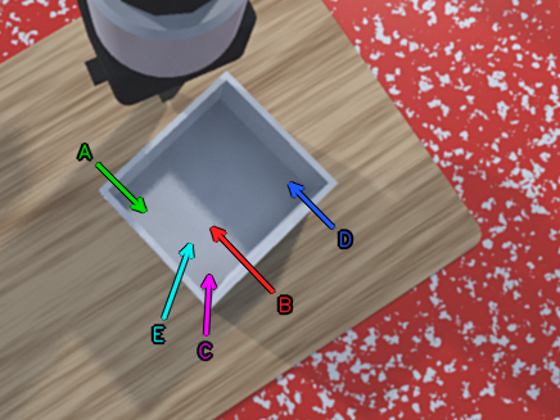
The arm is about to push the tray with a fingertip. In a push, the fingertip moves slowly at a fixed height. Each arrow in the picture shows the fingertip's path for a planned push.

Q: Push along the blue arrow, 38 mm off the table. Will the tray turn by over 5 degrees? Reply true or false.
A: true
